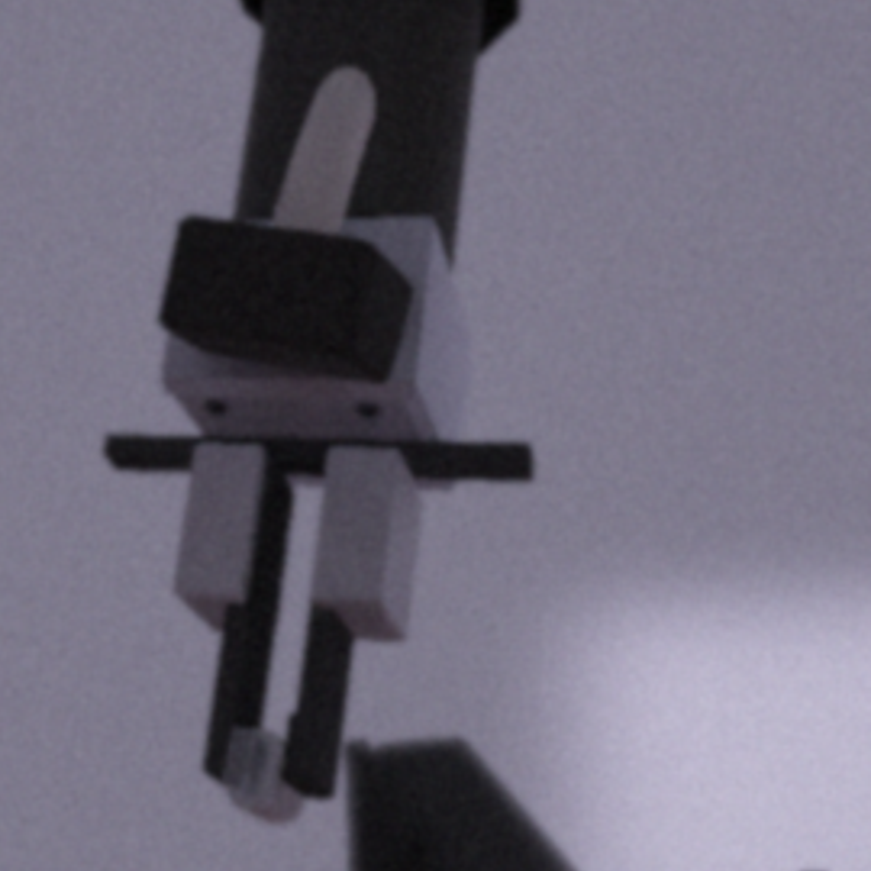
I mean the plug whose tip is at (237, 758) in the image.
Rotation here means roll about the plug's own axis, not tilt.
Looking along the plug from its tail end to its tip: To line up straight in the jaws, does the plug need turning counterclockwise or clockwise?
Clockwise
